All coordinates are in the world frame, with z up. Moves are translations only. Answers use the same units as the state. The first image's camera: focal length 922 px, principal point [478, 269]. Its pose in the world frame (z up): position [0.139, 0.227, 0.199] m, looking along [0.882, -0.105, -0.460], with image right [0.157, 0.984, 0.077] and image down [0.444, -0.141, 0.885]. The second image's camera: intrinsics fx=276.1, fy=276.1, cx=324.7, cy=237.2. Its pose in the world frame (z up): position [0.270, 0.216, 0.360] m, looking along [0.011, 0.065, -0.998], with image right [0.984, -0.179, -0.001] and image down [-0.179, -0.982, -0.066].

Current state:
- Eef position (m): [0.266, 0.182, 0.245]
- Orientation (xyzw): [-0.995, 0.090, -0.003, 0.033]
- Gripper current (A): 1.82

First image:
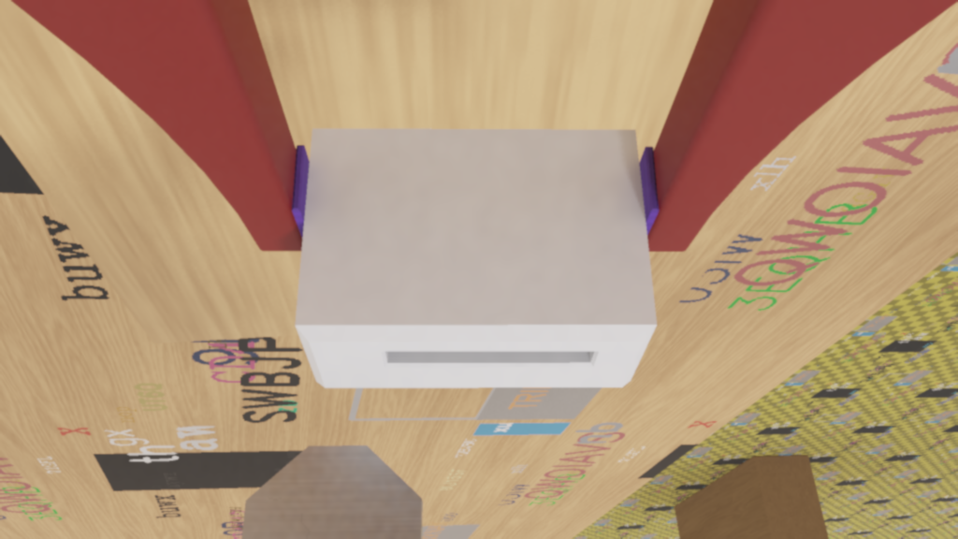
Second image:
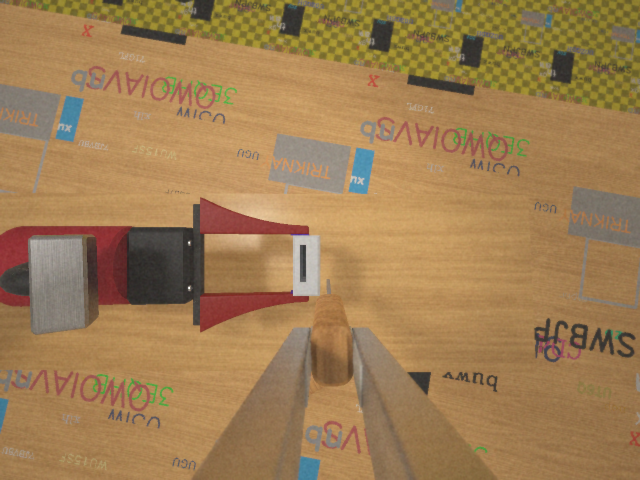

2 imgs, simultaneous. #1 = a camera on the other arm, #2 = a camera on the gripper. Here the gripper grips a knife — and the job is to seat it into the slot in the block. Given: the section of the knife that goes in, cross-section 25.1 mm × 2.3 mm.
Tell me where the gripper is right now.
[0.266, 0.182, 0.245]

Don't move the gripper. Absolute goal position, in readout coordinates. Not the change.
[0.266, 0.182, 0.245]

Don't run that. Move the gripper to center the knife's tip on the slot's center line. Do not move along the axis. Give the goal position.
[0.251, 0.207, 0.246]
